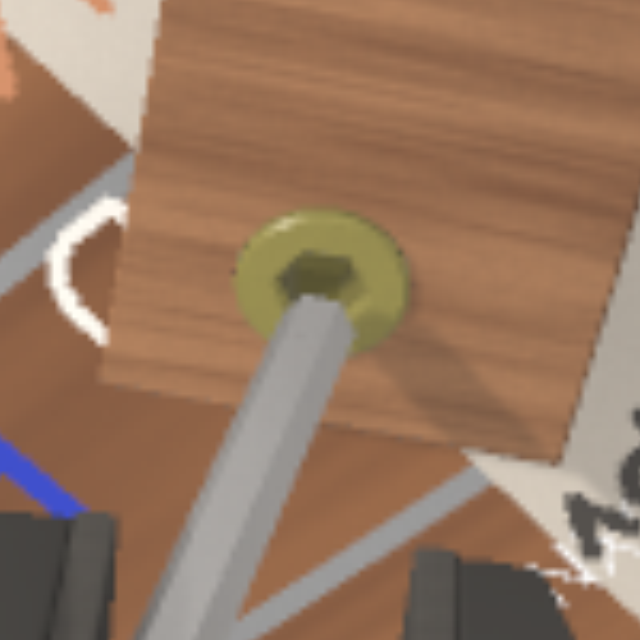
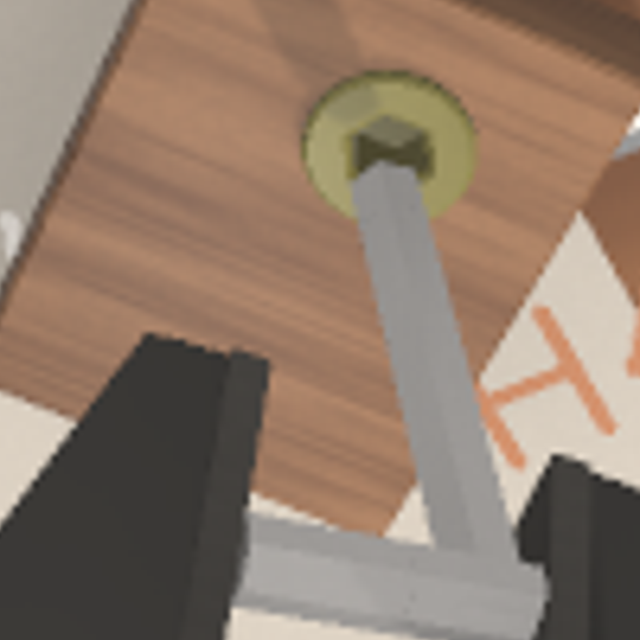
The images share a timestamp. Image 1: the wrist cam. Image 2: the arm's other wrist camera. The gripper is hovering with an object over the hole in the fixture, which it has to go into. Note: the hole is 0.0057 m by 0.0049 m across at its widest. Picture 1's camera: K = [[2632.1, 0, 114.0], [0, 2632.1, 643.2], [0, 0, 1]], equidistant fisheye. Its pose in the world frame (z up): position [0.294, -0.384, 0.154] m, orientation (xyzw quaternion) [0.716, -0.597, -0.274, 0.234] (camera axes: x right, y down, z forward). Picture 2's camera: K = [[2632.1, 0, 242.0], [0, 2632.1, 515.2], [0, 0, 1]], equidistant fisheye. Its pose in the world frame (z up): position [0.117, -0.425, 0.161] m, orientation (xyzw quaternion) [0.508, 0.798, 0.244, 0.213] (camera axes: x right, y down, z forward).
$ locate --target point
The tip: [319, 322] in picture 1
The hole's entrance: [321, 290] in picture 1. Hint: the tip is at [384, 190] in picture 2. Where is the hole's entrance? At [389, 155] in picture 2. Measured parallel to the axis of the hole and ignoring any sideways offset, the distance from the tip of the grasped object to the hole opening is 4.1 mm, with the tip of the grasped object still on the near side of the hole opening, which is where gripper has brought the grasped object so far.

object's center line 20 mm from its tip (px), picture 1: [236, 510]
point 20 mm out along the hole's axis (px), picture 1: [304, 478]
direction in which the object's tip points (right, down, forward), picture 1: [0.30, -0.64, 0.70]
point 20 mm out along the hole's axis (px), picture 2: [373, 321]
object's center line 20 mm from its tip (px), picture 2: [431, 376]
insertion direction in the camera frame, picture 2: [0.09, -0.61, 0.79]
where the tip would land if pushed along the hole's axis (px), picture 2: [387, 159]
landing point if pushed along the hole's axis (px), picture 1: [322, 287]

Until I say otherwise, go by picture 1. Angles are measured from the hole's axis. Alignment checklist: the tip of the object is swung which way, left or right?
right

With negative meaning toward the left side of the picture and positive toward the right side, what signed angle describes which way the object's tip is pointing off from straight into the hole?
+11°

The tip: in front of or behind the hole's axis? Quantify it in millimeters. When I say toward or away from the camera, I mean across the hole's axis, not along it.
0.3 mm in front
